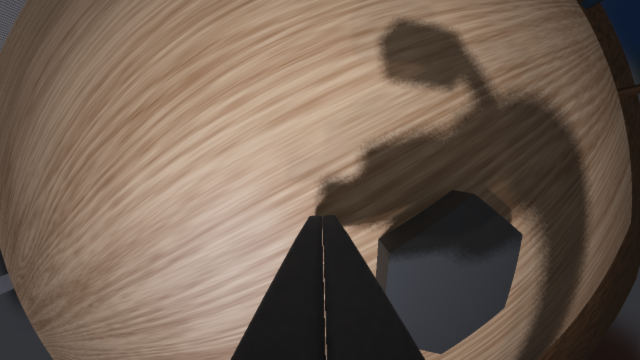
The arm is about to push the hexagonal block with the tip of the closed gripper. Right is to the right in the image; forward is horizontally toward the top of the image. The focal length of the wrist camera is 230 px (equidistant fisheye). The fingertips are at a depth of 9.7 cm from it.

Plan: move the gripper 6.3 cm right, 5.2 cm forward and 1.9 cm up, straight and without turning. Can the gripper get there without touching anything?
Yes
